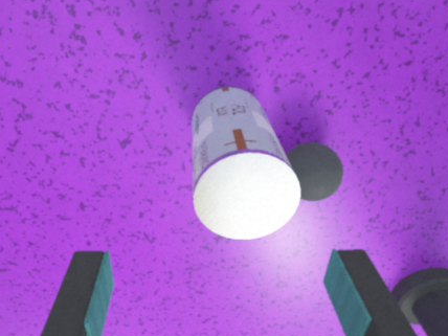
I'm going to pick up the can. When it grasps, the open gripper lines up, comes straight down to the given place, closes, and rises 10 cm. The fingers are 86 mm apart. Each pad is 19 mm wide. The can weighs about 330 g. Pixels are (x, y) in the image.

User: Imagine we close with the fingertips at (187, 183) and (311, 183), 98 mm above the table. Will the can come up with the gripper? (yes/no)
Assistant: yes
